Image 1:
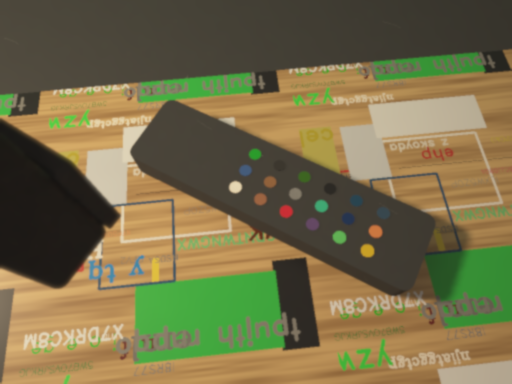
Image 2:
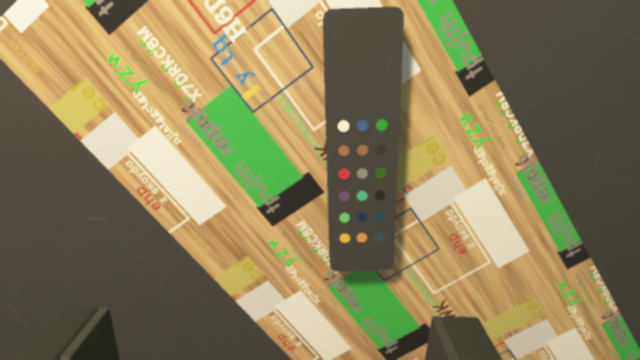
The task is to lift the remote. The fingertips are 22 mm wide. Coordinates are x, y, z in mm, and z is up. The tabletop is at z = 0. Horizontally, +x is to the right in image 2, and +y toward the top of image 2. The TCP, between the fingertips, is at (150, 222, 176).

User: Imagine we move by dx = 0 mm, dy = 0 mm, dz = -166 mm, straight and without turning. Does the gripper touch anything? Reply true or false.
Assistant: true

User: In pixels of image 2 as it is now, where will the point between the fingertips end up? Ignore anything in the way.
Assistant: (301, 156)

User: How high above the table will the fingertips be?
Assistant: 10 mm

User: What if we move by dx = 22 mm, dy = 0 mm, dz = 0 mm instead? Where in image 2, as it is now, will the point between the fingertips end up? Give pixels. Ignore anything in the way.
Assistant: (356, 344)

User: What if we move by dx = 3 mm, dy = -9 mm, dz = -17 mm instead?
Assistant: (290, 325)
